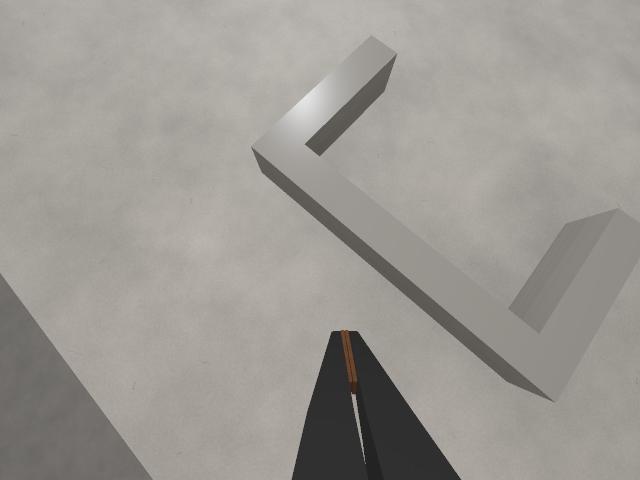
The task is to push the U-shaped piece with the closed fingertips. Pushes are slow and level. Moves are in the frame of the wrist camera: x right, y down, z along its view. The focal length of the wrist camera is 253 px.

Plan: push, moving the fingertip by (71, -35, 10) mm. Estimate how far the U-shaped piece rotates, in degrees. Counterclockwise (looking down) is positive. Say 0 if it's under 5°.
24

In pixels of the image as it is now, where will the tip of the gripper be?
(496, 250)

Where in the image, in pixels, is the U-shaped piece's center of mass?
(417, 220)
